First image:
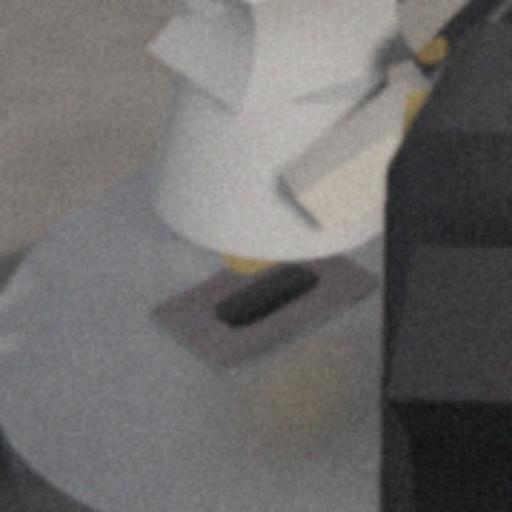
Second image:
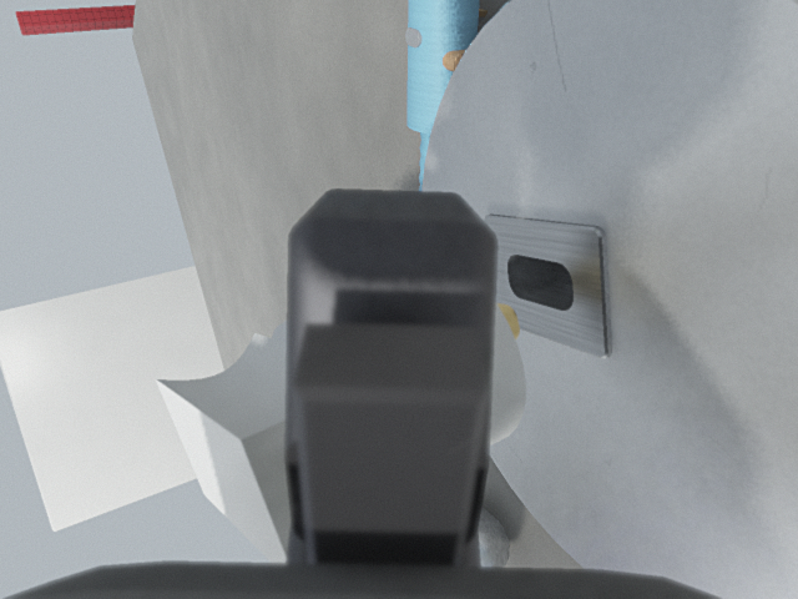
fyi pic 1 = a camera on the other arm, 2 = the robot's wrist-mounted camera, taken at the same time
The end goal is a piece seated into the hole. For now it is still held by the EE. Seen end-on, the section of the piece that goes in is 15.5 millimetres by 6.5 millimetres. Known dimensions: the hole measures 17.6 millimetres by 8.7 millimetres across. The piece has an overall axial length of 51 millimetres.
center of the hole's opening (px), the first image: (267, 295)
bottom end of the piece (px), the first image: (268, 251)
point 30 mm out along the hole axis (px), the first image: (240, 137)
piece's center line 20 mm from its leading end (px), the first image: (278, 140)
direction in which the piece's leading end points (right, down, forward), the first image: [-0.20, 0.84, 0.51]
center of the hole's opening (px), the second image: (538, 281)
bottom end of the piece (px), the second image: (487, 317)
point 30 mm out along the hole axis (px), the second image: (391, 328)
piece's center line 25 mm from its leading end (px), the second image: (374, 382)
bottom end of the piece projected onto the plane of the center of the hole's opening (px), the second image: (537, 300)
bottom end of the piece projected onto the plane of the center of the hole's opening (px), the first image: (277, 307)
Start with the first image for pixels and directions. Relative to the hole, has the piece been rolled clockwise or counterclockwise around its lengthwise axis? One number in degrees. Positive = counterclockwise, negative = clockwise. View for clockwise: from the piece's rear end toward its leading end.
2
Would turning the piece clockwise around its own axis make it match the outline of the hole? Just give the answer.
yes
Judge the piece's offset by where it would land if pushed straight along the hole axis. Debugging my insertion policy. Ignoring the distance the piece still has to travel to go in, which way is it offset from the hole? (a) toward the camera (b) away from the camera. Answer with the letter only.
a
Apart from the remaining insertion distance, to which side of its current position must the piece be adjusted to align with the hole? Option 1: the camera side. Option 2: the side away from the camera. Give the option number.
2
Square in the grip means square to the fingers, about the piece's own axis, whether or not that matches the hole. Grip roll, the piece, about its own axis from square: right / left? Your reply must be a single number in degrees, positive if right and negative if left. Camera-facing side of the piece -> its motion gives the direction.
23
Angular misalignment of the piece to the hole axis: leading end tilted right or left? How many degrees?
11° left
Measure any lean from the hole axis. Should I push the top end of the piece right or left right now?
Left
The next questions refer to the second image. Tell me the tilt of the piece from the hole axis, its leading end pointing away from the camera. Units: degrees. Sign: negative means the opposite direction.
7
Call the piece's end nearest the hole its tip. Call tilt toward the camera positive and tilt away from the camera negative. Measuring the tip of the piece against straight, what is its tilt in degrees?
-7°
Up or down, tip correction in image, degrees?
Down 9°
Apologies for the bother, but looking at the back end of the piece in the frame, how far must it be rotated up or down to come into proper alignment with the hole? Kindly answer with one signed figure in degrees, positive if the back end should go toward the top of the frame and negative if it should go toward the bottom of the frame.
+9°
